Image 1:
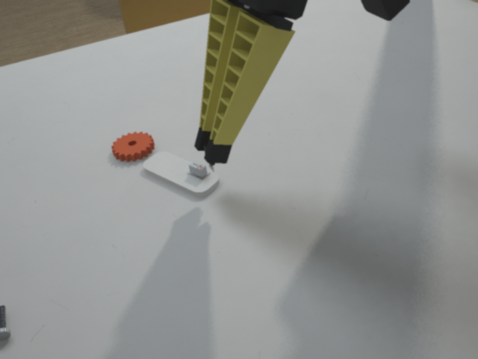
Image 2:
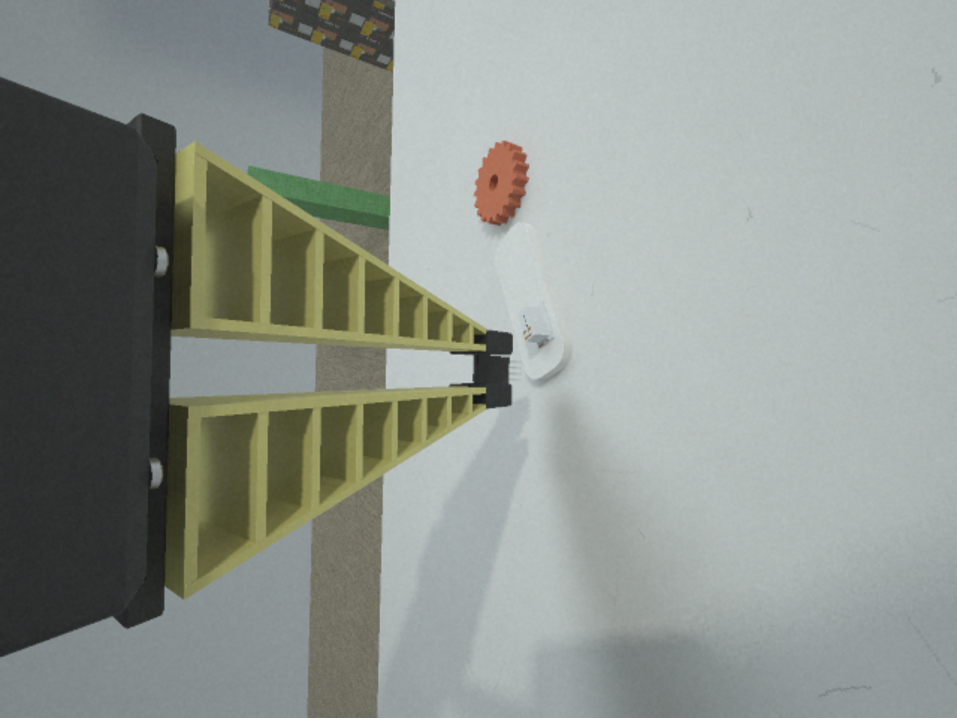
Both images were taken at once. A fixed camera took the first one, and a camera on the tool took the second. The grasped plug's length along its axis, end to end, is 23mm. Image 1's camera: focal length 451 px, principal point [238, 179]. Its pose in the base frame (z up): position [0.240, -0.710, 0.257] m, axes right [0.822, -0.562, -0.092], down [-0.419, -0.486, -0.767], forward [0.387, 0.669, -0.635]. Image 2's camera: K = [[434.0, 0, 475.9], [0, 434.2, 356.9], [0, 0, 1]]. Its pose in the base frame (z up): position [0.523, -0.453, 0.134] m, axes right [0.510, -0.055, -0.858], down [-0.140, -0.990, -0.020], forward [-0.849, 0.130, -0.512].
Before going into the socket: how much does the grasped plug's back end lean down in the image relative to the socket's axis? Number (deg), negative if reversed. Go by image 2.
-2
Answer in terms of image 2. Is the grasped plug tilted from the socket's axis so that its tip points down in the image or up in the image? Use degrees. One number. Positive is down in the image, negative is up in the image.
2
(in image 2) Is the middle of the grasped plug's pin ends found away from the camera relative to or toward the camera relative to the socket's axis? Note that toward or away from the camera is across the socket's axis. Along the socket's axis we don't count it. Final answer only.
Toward
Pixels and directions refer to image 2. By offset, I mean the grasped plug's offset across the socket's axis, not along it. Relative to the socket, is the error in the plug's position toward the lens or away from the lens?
Toward the lens
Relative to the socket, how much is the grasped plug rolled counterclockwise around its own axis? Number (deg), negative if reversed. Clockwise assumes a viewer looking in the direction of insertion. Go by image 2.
-25
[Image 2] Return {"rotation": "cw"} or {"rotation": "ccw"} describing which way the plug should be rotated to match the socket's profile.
{"rotation": "ccw"}
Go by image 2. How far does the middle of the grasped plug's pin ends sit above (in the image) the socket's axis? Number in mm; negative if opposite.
-21
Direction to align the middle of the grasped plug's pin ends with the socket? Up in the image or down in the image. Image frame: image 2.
Up
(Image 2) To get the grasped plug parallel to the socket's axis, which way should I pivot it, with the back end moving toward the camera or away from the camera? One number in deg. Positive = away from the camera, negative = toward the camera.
0
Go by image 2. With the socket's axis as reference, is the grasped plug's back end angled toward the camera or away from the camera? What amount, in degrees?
0 degrees
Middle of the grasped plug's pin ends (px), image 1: [211, 169]
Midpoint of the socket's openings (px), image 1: [197, 165]
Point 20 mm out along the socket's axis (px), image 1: [193, 147]
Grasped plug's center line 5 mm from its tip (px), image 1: [210, 164]
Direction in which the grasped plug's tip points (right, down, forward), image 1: [0.10, 0.79, 0.61]
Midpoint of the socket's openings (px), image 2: [525, 323]
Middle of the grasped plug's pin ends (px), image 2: [521, 371]
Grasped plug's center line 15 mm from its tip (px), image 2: [492, 369]
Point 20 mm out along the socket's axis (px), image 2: [488, 320]
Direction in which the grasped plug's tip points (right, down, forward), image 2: [0.85, 0.06, 0.52]
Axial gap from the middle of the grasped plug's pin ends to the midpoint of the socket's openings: 7 mm
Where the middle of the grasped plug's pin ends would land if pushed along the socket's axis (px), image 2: [533, 371]
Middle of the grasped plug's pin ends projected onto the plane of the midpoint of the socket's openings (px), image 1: [212, 175]
